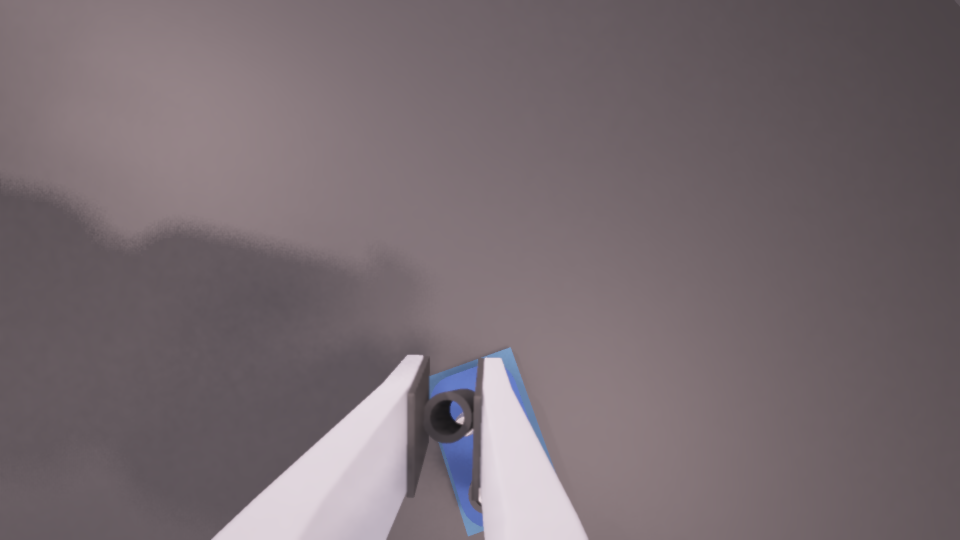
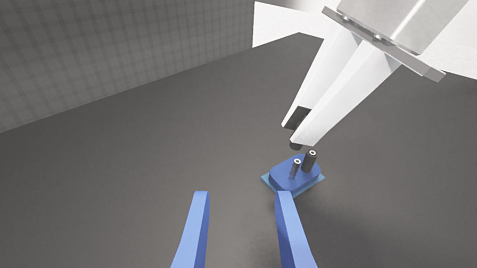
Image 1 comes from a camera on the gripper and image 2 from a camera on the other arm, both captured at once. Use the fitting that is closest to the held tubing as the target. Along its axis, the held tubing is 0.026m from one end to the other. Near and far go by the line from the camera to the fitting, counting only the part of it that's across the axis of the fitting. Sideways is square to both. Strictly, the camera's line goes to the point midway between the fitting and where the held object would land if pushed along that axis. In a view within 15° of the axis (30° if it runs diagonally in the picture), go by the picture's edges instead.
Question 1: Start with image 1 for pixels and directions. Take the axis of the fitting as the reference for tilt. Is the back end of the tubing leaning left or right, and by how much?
Left, 4°
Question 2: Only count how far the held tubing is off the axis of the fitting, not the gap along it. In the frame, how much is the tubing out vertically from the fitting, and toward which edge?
6.8 mm, toward the top edge
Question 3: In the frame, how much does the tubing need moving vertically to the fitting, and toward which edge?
6.8 mm, toward the bottom edge
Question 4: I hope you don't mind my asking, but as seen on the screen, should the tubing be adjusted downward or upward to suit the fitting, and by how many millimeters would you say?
Downward, 6.8 mm
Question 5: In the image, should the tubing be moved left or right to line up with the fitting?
Left
